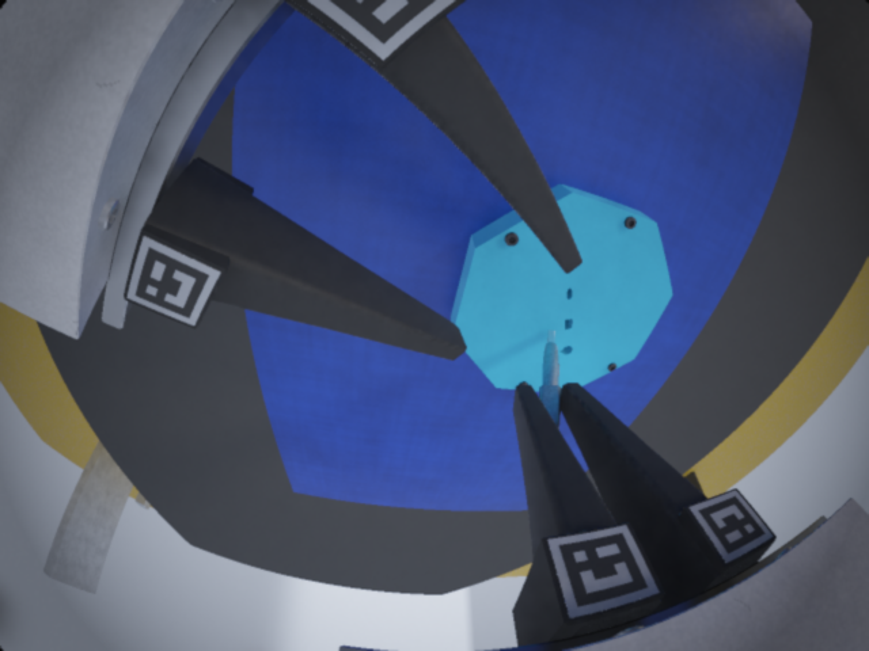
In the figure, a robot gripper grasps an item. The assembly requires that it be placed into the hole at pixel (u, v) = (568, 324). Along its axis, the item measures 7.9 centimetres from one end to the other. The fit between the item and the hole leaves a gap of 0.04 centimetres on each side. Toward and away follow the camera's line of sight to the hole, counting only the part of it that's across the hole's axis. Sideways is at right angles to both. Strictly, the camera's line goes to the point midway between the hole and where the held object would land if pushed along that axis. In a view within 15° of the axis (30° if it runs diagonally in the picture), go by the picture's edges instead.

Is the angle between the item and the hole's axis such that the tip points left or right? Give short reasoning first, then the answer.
Tip at (551, 334)
30 mm back along its center line: (550, 383)
If it were straight, that would be at (571, 381)
The difference has a component of 19.2 px left
At about 2.51 px/mm, that's 19.2 / 2.51 = 7.6 mm
Its tail end leans asin(7.6 / 30) = 15° that way, so its tip points right
So: Right
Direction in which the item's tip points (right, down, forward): [0.26, -0.62, 0.74]
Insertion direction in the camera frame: [-0.02, -0.61, 0.79]
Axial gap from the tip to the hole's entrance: 1.3 mm
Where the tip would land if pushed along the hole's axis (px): (550, 332)
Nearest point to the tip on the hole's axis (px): (569, 325)
